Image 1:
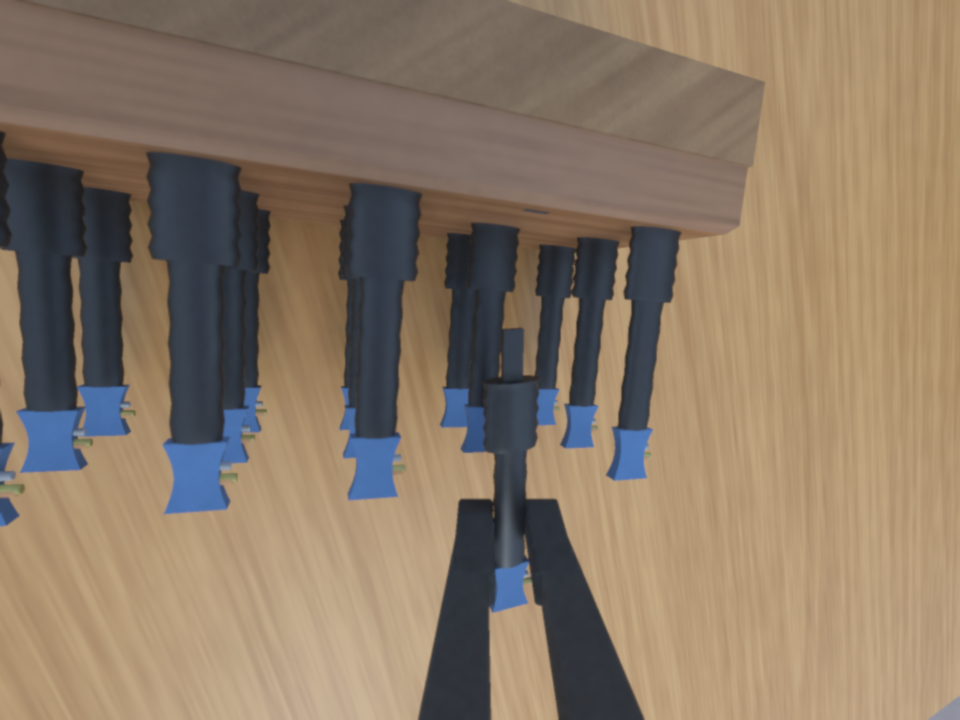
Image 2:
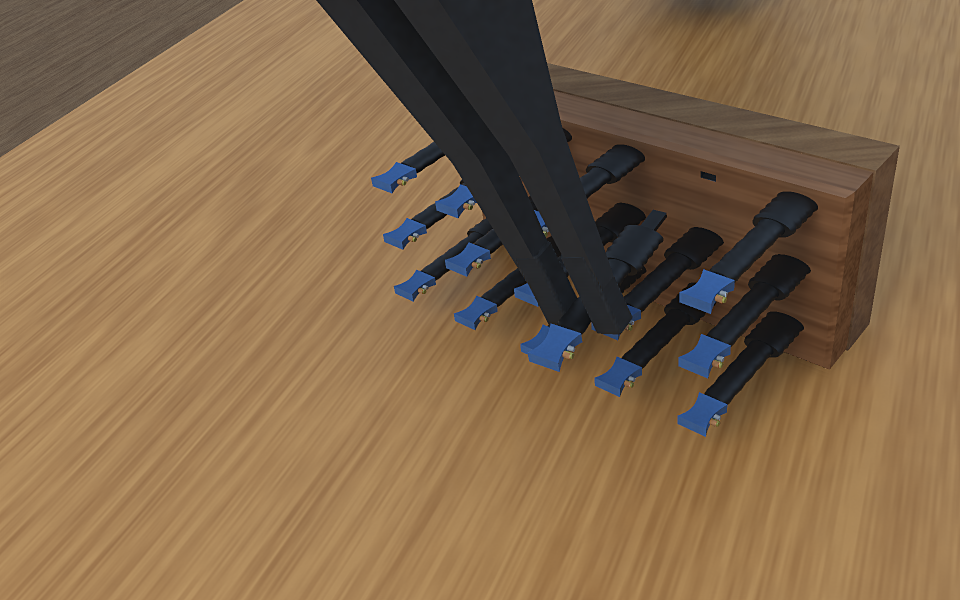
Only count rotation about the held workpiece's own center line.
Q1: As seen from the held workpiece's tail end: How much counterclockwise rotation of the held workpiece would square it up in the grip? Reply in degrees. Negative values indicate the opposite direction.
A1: 19

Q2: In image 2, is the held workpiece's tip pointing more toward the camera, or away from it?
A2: Away
